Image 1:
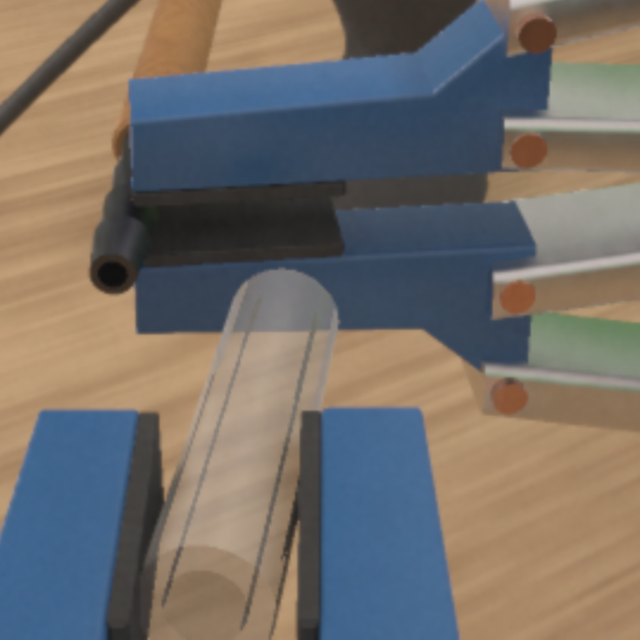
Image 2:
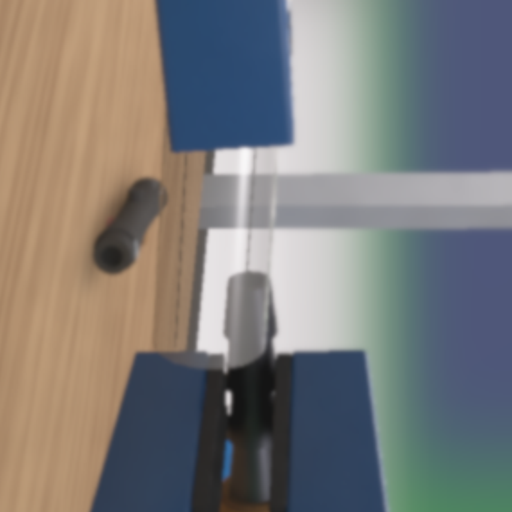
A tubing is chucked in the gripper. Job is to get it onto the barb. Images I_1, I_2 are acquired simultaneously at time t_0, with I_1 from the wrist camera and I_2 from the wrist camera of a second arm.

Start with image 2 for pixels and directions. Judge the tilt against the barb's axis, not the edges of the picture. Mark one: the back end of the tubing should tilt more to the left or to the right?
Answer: left
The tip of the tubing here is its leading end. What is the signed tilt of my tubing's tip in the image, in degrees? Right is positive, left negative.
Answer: -5.3°
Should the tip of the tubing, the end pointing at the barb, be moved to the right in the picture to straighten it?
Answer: Yes
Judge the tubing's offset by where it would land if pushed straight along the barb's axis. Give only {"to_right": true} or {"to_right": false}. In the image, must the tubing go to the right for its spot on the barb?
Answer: {"to_right": true}
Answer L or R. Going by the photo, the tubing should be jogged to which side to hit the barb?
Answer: R
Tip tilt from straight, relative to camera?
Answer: 4.1° toward the camera.
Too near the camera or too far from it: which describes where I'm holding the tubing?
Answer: Too near the camera.
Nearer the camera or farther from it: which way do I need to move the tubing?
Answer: Farther from it.
